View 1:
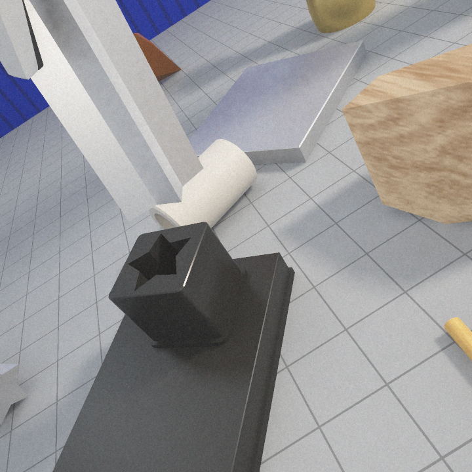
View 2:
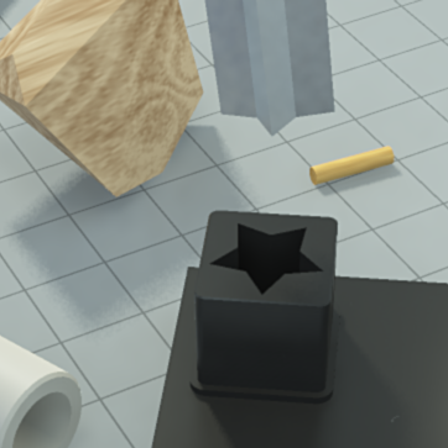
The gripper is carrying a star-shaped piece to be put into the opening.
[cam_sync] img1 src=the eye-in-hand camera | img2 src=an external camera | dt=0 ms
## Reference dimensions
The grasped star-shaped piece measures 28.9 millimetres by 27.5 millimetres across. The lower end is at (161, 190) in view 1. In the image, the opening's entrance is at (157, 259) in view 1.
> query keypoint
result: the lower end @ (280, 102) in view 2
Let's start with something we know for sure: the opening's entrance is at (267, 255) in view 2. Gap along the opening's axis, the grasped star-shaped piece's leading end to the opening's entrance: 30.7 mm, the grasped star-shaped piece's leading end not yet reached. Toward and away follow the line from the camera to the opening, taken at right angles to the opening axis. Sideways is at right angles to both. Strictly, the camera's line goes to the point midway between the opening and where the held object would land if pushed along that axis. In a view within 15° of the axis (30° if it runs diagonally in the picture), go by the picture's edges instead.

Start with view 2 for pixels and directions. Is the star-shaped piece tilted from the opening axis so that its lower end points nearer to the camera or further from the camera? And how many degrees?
Nearer, 2°
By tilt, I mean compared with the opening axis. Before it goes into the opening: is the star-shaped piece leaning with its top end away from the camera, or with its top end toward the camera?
away
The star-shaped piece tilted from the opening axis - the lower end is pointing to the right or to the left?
Right
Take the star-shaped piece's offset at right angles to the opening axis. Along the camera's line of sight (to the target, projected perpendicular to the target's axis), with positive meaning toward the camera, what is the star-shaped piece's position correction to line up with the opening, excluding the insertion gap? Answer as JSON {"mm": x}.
{"mm": 23}
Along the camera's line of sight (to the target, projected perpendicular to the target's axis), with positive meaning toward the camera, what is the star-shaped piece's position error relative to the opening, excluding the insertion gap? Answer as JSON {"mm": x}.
{"mm": -23}
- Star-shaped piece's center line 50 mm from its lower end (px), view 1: (67, 35)
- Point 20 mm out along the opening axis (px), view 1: (127, 223)
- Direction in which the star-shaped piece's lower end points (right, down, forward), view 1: [0.40, 0.75, 0.53]
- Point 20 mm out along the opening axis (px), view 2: (268, 192)
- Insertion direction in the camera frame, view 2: [0.01, 0.67, 0.74]
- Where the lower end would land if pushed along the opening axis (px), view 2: (278, 200)
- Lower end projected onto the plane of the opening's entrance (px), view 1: (207, 252)
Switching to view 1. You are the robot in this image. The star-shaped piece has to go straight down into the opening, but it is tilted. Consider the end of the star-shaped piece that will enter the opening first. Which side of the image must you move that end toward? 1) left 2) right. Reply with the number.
2
